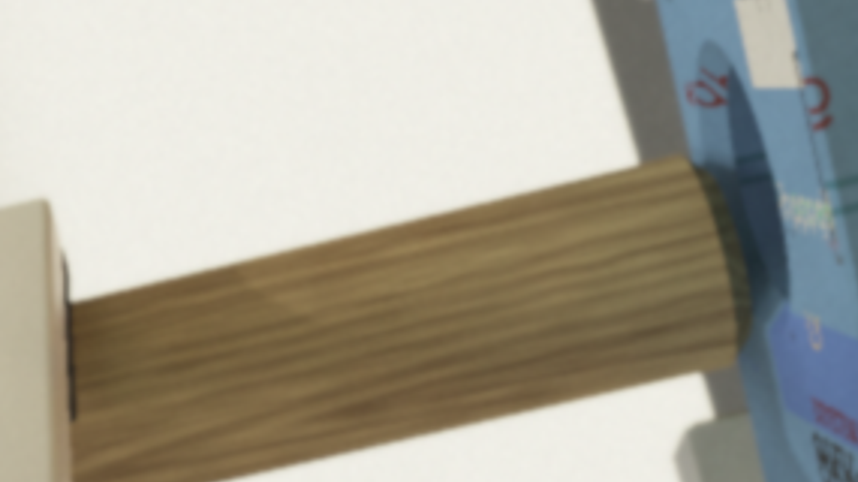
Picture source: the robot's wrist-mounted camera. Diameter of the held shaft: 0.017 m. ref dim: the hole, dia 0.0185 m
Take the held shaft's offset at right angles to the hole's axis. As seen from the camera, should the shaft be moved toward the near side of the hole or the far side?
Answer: near
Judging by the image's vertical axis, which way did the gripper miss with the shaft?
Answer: Down
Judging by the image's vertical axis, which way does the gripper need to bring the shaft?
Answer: Up
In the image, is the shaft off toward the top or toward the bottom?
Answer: Bottom
